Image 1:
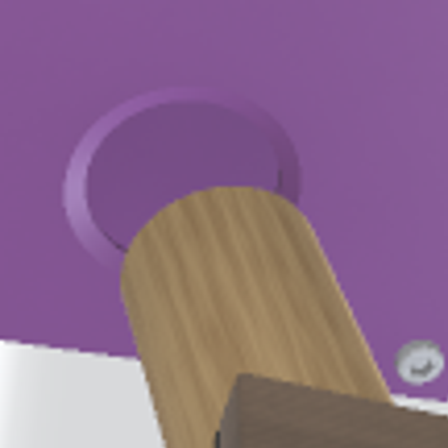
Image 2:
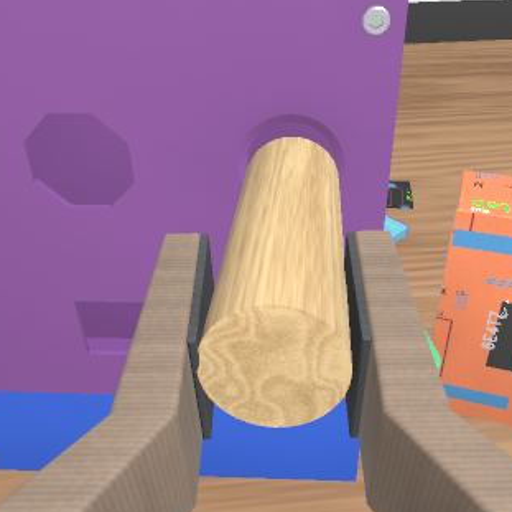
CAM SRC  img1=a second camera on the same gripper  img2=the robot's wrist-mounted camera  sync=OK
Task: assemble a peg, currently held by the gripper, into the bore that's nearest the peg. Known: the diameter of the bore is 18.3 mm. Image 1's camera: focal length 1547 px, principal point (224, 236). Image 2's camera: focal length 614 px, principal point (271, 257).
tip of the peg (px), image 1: (220, 271)
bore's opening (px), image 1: (183, 190)
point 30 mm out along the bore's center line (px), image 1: (222, 401)
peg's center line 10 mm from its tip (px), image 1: (246, 341)
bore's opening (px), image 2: (290, 165)
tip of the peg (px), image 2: (292, 181)
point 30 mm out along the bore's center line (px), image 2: (286, 246)
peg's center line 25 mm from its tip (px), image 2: (285, 244)
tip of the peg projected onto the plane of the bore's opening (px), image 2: (293, 154)
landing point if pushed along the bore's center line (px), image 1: (205, 199)
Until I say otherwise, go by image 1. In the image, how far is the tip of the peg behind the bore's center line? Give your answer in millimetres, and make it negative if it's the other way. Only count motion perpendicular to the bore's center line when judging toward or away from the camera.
1.4
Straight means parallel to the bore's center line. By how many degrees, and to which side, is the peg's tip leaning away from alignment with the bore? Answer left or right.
6 degrees, left
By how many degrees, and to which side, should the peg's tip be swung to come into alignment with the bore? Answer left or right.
6 degrees, right
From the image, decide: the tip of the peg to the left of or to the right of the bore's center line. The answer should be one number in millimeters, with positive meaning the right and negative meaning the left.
1.9
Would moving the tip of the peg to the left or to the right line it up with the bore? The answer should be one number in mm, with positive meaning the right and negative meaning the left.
-1.9
